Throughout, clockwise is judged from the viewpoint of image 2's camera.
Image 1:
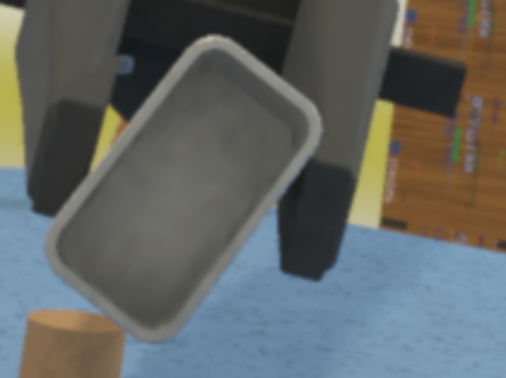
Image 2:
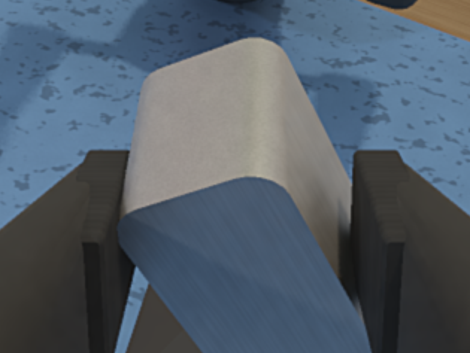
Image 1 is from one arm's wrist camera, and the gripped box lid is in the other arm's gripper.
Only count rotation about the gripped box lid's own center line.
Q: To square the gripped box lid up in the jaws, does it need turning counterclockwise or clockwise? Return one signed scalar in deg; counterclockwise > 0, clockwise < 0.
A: -24

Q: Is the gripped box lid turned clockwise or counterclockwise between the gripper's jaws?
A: Counterclockwise
